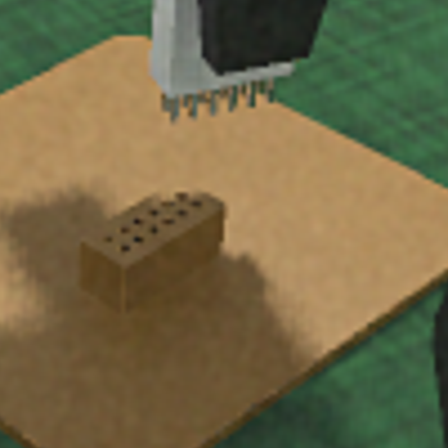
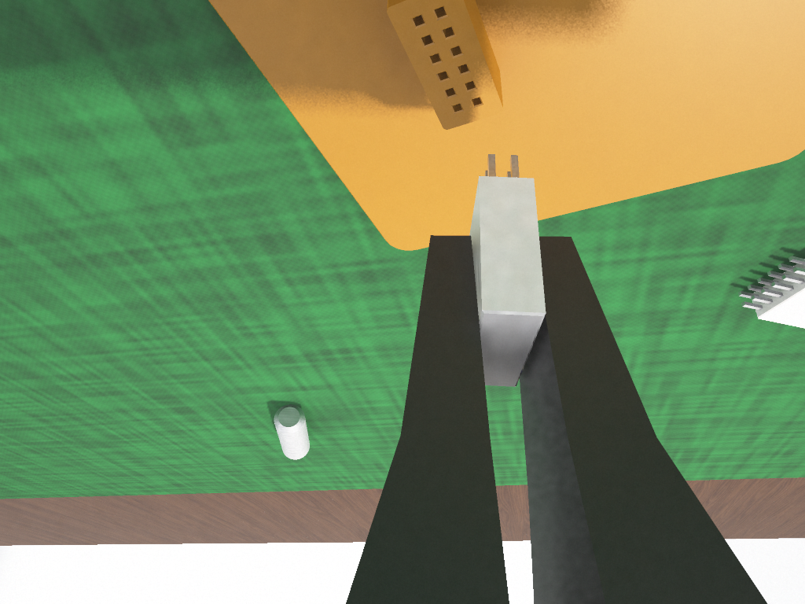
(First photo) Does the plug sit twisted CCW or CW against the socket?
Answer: It sits twisted 24° CW.

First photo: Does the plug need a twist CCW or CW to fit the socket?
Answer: It needs a 24° twist CCW.

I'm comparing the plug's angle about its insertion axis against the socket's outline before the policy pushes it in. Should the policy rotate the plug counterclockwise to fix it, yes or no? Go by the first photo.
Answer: Yes.

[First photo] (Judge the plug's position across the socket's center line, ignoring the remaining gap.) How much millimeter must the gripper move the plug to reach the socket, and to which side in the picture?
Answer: 9.2 mm to the left

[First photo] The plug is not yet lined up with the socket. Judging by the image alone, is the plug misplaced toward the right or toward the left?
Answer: Toward the right

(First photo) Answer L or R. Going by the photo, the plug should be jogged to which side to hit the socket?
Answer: L

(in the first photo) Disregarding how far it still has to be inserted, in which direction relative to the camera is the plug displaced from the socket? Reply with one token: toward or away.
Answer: away
